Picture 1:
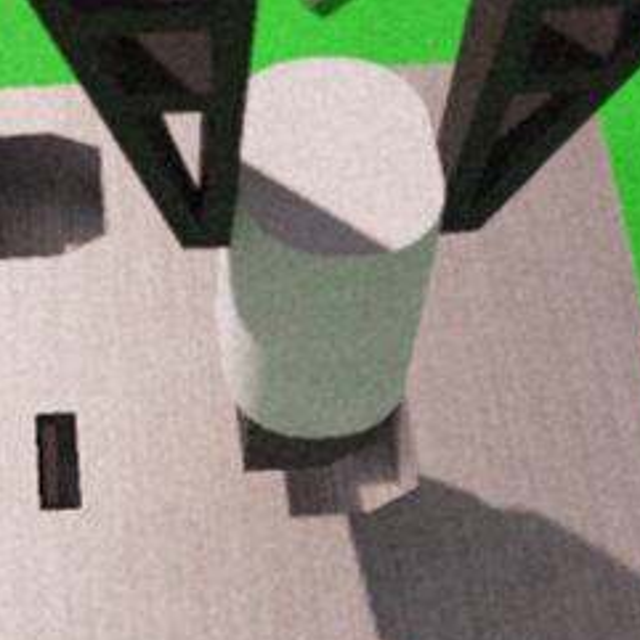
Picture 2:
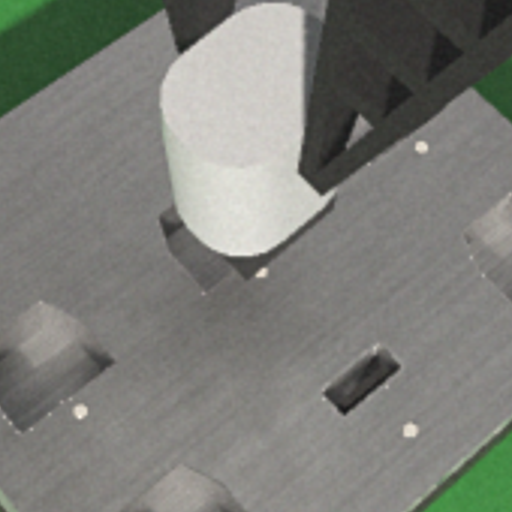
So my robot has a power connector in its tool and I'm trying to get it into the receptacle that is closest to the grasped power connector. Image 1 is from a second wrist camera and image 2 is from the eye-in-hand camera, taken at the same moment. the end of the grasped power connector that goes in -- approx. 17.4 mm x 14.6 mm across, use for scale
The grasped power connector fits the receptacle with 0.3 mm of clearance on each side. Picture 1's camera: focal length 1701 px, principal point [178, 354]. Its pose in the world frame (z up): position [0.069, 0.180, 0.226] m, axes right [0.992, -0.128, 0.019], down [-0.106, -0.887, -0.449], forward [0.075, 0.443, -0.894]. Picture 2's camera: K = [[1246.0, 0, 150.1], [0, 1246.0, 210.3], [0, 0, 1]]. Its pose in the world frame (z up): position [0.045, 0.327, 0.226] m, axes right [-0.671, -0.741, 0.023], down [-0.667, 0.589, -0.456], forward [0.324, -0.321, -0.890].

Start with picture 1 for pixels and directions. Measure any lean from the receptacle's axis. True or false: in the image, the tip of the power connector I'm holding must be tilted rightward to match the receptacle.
False
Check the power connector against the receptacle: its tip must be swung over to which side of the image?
Left
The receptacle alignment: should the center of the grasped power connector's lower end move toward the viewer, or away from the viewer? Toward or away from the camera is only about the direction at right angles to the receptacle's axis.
away
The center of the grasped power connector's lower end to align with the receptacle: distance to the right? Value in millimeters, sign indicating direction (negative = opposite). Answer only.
6
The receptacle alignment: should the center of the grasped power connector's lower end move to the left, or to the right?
right
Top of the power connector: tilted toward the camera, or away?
Away
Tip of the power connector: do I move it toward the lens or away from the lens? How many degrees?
Away from the lens, 7.6°
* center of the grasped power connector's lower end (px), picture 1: [301, 400]
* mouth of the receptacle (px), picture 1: [346, 440]
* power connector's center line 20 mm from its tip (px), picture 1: [316, 291]
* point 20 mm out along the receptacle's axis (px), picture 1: [366, 364]
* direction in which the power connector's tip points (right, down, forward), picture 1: [-0.02, 0.57, 0.82]
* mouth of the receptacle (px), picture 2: [217, 226]
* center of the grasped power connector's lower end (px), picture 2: [258, 211]
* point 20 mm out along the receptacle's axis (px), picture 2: [227, 166]
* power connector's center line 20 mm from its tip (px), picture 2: [256, 155]
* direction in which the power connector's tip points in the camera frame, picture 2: [0.09, 0.38, 0.92]
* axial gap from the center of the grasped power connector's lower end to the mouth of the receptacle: 14 mm
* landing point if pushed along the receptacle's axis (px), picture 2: [249, 251]
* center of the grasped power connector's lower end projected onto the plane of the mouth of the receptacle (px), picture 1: [291, 452]
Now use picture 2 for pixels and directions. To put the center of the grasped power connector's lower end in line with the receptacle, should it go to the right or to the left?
left
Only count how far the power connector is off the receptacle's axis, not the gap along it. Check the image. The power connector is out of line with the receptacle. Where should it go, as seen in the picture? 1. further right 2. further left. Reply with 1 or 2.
2
